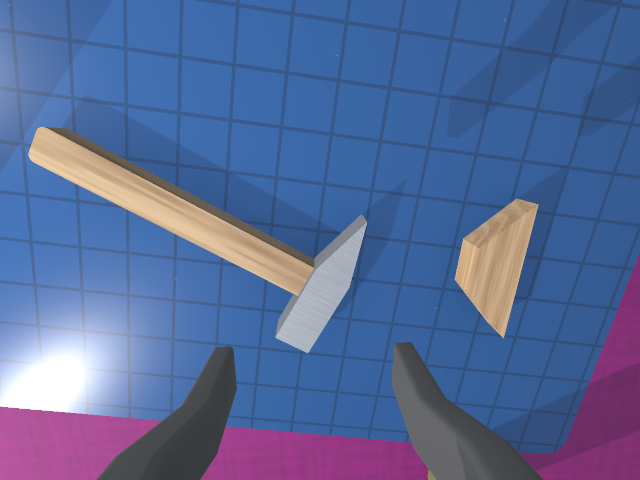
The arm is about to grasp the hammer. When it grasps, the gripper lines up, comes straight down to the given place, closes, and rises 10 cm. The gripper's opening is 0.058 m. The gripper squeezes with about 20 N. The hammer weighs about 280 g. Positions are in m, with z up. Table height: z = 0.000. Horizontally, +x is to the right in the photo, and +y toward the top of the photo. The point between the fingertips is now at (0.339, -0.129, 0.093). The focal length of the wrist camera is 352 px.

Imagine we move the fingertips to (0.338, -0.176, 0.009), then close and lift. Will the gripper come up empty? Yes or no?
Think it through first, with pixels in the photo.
Open fingertips: (266, 352) and (358, 350)
Their height above the table: 0.009 m
Way in: clear.
The fingers overlap it by 0.012 m from their tips.
They meet a corner or a slope.
That's too steep for friction to hold.
Answer: Yes

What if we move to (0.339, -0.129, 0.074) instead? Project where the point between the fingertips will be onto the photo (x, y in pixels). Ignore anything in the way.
(313, 339)

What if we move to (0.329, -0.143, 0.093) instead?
(287, 399)

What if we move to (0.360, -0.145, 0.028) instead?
(351, 320)

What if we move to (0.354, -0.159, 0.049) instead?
(343, 364)
